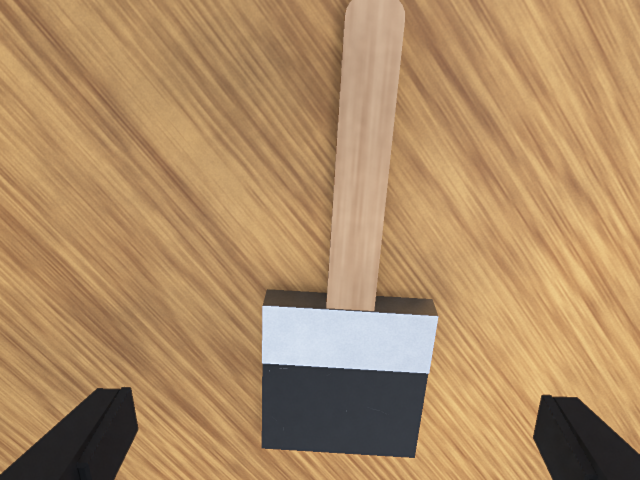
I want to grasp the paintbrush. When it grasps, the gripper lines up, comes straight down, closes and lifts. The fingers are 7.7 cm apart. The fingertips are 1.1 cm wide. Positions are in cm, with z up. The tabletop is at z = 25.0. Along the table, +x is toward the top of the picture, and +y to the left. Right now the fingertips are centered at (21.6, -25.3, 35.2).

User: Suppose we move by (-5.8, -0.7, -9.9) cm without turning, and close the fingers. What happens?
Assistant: It's held firmly, and lifts cleanly.

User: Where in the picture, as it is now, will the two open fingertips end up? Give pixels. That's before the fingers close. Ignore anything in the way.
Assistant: (257, 355) and (444, 358)
